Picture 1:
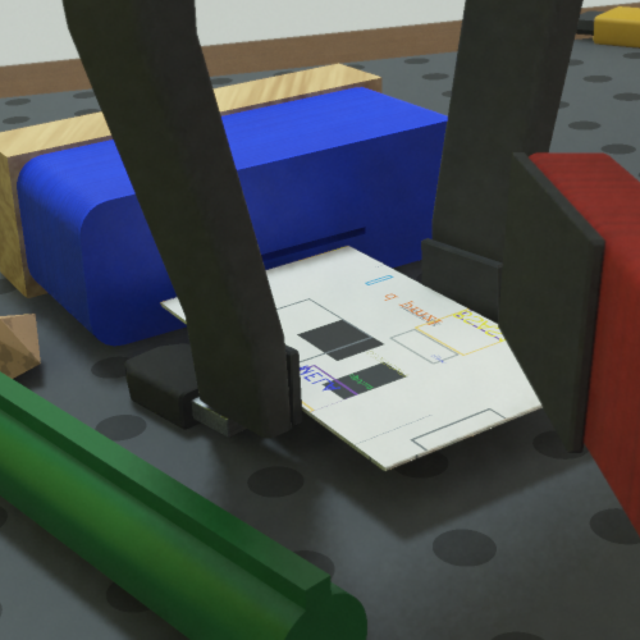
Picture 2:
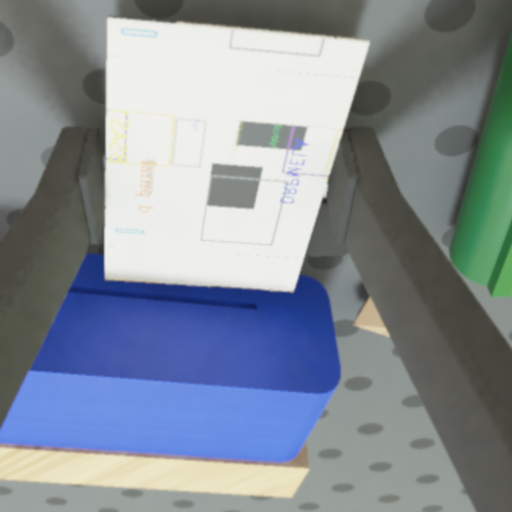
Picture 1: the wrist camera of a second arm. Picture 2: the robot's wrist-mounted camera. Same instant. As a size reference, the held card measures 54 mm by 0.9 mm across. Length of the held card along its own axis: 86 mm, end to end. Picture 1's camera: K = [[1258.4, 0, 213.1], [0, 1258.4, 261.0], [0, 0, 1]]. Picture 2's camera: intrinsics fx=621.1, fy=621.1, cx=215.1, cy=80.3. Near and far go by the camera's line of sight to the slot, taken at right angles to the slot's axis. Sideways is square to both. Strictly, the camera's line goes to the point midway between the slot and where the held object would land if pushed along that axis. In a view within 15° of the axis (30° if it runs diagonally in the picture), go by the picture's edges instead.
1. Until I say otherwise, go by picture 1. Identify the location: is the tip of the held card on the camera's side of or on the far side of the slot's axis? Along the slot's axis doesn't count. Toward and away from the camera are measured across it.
Camera's side

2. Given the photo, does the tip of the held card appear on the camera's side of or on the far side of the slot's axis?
Camera's side

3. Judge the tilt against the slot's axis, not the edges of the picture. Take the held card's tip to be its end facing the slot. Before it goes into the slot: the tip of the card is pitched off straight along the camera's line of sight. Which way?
Toward the lens

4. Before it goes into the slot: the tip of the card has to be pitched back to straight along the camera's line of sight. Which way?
Away from the lens

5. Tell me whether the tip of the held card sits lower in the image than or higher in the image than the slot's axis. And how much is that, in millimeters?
Lower, 6.3 mm
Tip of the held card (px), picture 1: [257, 274]
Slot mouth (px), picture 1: [274, 254]
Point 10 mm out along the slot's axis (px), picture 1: [294, 267]
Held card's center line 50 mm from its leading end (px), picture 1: [383, 351]
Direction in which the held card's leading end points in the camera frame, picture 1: [-0.50, -0.32, 0.80]
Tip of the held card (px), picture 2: [199, 284]
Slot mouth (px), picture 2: [164, 298]
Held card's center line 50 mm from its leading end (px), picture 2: [220, 156]
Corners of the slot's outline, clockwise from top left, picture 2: [71, 286], [254, 303], [255, 309], [69, 292]
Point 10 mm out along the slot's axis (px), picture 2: [168, 277]
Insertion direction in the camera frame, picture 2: [-0.16, 0.78, 0.60]
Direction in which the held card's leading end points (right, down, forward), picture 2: [-0.11, 0.80, 0.59]
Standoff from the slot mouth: 8.1 mm
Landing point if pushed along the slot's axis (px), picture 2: [195, 300]
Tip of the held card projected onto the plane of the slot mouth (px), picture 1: [241, 264]

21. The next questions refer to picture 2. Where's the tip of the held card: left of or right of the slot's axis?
Right

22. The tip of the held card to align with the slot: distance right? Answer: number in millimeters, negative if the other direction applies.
-9.2
